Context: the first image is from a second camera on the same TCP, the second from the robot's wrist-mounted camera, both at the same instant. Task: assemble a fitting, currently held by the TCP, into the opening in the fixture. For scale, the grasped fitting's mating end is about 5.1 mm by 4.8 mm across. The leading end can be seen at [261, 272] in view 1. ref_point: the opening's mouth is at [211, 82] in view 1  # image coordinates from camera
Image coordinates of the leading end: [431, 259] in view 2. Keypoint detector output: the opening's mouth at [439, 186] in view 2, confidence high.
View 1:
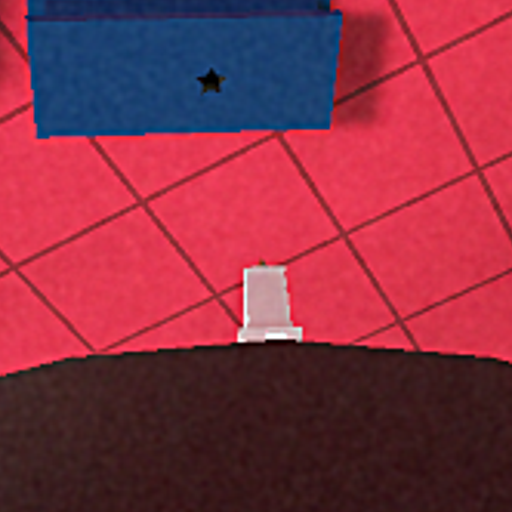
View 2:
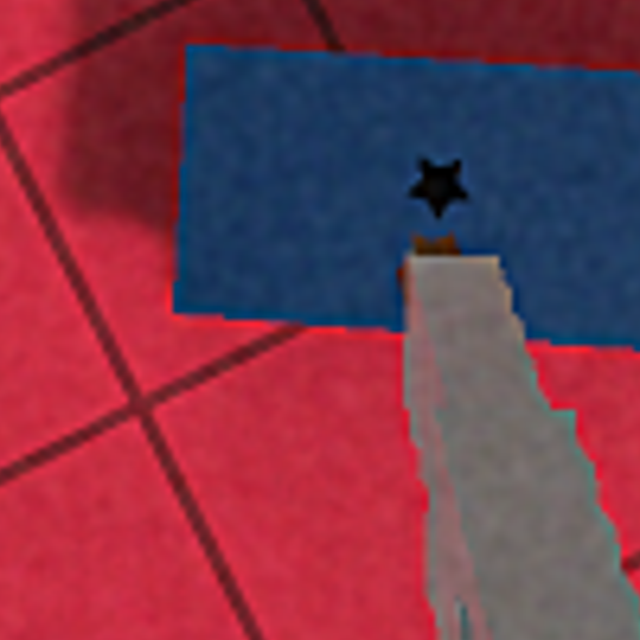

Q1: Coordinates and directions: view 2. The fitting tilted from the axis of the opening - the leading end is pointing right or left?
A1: Left
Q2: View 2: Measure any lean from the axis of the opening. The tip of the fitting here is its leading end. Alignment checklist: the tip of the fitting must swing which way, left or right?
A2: right
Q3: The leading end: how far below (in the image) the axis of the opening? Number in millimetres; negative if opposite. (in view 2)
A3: 2.5
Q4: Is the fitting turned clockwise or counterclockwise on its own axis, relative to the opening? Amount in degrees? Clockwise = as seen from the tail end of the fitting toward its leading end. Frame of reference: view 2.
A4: Unclear from this view: probably between 22° clockwise and 7° counterclockwise. I'd look again from closer, or from another side.
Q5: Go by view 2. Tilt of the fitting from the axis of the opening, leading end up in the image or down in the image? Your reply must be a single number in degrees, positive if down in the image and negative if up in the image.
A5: -20
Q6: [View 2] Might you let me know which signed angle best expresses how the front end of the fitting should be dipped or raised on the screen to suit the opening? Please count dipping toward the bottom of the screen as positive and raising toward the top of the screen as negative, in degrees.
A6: +20°
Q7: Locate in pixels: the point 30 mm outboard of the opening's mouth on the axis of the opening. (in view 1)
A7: [228, 175]
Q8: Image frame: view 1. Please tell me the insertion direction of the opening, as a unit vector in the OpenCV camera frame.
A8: [-0.14, -0.71, 0.69]
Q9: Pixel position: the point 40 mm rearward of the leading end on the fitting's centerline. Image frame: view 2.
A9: [510, 543]
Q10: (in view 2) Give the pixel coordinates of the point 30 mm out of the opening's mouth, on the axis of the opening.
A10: [448, 203]
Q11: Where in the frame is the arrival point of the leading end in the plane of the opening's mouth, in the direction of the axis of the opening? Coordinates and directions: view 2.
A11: [417, 212]
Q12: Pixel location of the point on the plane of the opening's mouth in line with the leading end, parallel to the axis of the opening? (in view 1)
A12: [221, 70]
